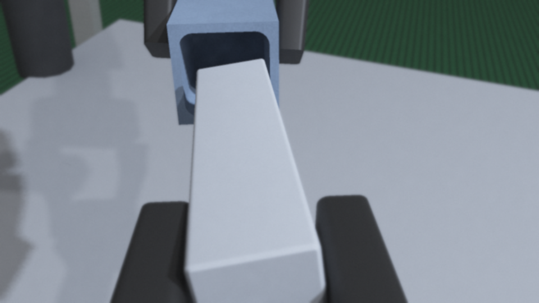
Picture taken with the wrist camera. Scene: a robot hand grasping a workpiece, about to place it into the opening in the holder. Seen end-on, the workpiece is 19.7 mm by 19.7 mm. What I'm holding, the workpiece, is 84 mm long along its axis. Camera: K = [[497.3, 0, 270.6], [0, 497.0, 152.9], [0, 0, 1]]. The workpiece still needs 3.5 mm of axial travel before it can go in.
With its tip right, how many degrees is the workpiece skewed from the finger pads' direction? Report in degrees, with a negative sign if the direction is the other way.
-4
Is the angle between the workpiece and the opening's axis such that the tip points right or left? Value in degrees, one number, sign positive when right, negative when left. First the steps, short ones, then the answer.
Tip at x=236, y=94
50 mm back along its center line: x=247, y=185
If it were straight, that would be at x=235, y=188
The difference has a component of 11.5 px right
At about 4.78 px/mm, that's 11.5 / 4.78 = 2.4 mm
Its tail end leans asin(2.4 / 50) = 3° that way, so its tip points left
Answer: -3
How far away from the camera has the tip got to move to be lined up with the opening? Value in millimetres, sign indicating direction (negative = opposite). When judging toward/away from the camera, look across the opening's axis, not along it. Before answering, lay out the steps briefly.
Tip at x=236, y=94, opening at x=226, y=75
Gap along the axis ≈ 3.5 mm
Pushed straight in, it lands at x=236, y=90
Its miss has a component of 14.3 px away from the camera
Scale that way ≈ 3.12 px/mm
Offset = 14.3 / 3.12 = 4.6 mm
Answer: -4.6
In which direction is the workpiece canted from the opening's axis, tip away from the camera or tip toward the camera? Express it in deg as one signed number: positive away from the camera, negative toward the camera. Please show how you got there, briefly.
If it were straight, the workpiece would be seen about 23° from end-on
It's seen about 22° from end-on
Its tail end leans 23 - 22 = 1° toward the camera, so its tip points away from the camera
Answer: +1
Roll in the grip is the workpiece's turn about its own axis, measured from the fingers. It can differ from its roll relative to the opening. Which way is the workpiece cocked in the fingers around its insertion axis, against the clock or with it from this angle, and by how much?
Against the clock, 7°
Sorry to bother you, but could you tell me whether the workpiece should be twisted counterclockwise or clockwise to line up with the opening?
Clockwise
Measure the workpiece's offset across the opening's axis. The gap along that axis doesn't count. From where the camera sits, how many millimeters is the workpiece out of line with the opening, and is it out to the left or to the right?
3.1 mm, to the right
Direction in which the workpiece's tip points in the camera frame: [-0.11, -0.48, 0.87]
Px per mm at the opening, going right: 3.4
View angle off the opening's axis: 21 deg
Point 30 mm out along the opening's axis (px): x=223, y=119
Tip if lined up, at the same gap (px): x=226, y=79
